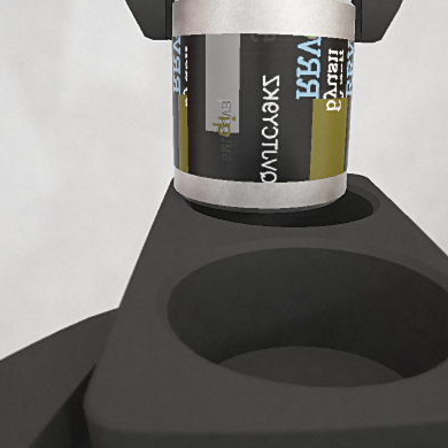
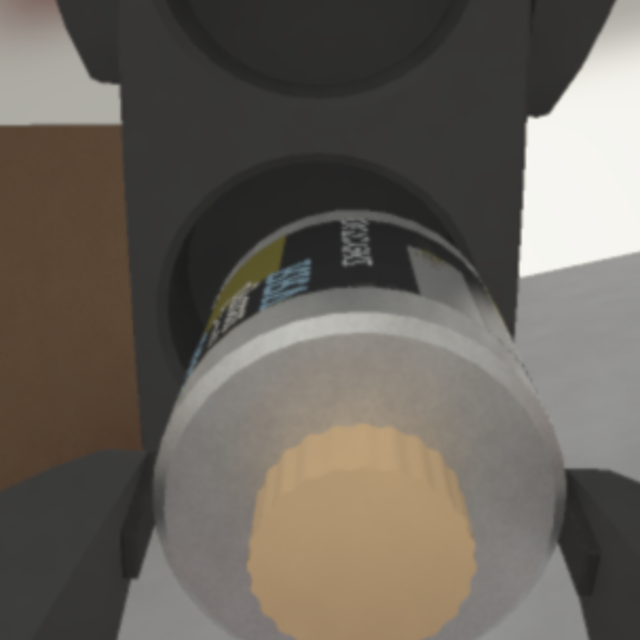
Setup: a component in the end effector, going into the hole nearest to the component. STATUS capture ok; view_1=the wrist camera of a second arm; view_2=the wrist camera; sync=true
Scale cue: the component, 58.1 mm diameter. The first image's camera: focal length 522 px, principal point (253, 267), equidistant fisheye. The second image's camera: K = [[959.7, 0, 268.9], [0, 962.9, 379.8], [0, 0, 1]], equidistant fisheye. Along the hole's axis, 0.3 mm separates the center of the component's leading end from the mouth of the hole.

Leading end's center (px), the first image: (260, 189)
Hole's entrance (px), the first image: (282, 195)
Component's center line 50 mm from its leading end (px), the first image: (263, 41)
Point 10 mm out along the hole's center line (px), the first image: (283, 166)
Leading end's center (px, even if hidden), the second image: (353, 352)
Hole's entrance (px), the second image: (318, 316)
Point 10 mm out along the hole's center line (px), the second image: (317, 333)
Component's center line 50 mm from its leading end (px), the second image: (358, 471)
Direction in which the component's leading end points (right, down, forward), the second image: [0.07, -0.38, 0.92]
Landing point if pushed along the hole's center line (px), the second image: (353, 352)
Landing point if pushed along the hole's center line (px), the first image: (260, 190)
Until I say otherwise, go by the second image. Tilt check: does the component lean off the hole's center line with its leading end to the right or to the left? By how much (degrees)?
0°
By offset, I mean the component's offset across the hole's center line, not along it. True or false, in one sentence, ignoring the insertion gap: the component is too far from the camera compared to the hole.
True, it is too far from the camera.
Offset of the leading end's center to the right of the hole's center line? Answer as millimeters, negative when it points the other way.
+6.8
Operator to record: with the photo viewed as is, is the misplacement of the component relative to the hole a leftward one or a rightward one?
Rightward
